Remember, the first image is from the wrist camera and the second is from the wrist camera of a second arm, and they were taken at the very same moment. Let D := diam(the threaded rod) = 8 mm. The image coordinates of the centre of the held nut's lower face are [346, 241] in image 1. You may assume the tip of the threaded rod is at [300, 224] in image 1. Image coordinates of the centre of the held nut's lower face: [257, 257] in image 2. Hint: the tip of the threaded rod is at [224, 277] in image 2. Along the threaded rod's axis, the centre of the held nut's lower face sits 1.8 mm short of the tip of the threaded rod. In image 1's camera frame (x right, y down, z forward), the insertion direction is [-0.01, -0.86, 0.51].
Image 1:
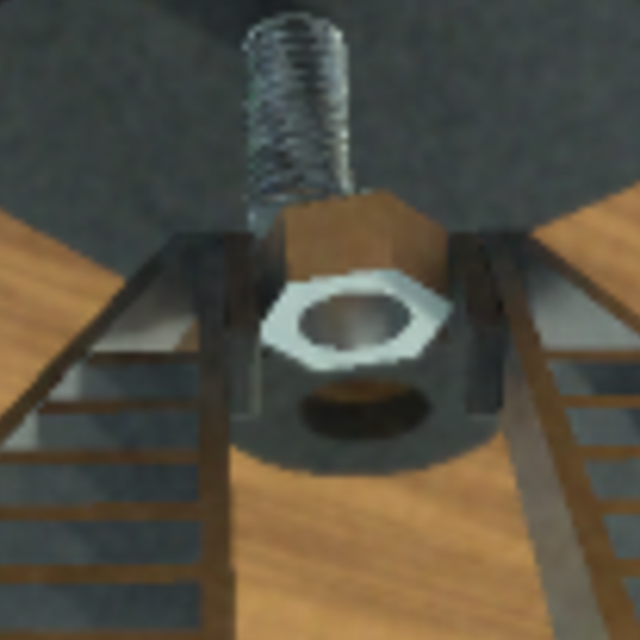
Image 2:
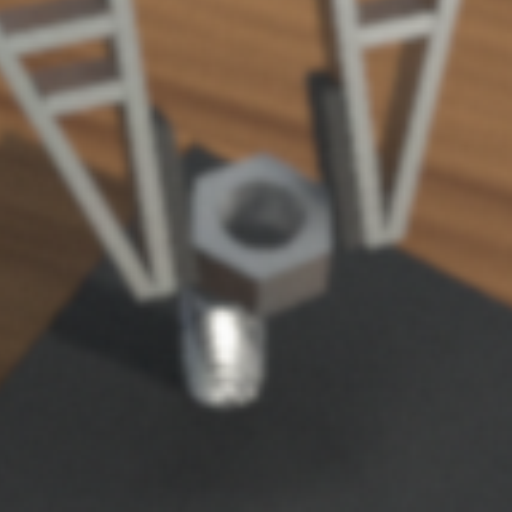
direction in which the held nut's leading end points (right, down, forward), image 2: [-0.02, 0.67, 0.74]
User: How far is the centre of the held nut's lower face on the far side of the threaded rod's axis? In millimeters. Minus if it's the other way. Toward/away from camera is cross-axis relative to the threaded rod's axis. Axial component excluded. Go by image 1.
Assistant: 0.0
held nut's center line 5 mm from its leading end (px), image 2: [260, 226]
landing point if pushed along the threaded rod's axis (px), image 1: [345, 221]
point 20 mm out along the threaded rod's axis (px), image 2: [227, 153]
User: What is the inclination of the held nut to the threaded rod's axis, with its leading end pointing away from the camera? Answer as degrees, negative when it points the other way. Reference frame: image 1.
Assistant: 0
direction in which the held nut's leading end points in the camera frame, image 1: [-0.05, -0.86, 0.51]
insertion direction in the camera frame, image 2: [0.01, 0.65, 0.76]
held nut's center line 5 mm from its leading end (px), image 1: [352, 300]
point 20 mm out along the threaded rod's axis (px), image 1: [309, 466]
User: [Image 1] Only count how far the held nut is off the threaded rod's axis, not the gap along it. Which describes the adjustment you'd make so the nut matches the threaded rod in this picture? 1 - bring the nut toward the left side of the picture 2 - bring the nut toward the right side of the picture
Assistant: 1
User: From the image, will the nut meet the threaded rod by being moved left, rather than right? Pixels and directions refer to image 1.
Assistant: Yes
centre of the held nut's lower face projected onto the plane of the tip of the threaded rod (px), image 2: [257, 267]
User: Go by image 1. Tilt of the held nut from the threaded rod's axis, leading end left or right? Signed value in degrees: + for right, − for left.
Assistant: -2
